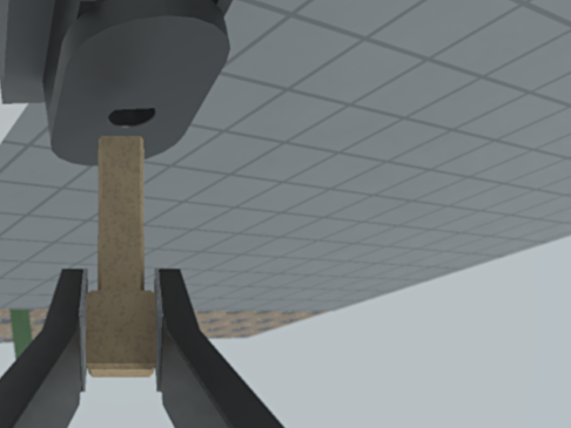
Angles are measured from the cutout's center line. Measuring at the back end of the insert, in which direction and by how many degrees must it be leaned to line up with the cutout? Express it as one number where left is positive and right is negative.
-8°
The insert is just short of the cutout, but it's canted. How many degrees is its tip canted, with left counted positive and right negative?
-8°
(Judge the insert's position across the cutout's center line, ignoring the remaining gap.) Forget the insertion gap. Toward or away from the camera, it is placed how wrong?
Too much toward the camera
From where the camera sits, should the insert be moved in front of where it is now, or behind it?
behind
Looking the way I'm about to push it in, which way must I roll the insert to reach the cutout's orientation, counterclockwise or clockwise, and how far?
Clockwise, 10°.
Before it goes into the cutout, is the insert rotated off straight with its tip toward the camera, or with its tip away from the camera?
It's rotated with its tip away from the camera.
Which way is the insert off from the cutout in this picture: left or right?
left
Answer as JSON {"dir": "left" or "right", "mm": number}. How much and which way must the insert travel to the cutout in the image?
{"dir": "right", "mm": 3}
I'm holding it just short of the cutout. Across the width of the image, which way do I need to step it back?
To the right.
